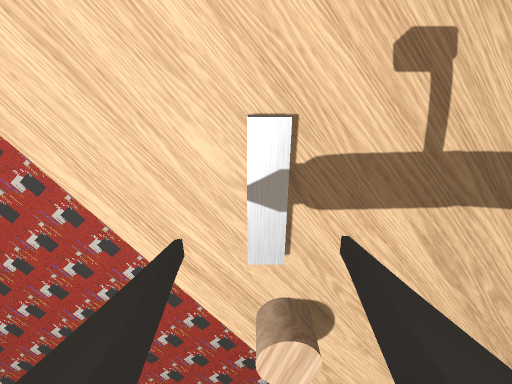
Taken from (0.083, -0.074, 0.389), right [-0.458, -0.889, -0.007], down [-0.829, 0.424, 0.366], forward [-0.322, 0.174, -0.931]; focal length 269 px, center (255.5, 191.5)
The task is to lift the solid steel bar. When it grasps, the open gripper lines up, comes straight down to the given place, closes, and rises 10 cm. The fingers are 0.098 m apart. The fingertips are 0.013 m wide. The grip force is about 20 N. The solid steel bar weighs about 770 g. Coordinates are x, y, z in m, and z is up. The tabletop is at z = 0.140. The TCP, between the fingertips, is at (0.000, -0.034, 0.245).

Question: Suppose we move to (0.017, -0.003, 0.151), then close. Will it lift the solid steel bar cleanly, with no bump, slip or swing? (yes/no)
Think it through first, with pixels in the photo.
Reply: Open fingertips: (171, 190) and (274, 188)
Their height above the table: 0.011 m
Way in: a finger hits the solid steel bar at (276, 184).
Answer: no
